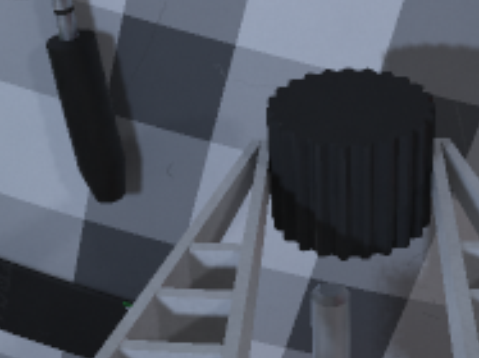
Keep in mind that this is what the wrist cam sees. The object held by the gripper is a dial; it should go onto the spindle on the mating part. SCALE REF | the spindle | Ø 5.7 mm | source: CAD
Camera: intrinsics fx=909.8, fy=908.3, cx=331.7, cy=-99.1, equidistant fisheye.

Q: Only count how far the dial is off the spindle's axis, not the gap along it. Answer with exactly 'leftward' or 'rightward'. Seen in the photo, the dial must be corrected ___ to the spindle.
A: leftward

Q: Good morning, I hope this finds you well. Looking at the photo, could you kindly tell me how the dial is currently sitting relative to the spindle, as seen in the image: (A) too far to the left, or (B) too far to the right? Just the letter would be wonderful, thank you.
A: B

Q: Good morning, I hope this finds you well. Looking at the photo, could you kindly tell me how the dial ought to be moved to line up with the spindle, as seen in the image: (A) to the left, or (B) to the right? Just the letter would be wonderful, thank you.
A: A

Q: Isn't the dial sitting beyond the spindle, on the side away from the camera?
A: Yes

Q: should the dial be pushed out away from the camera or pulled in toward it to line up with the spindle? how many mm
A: pulled in toward the camera, 4 mm

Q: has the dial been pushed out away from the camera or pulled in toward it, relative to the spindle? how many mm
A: pushed out away from the camera, 4 mm
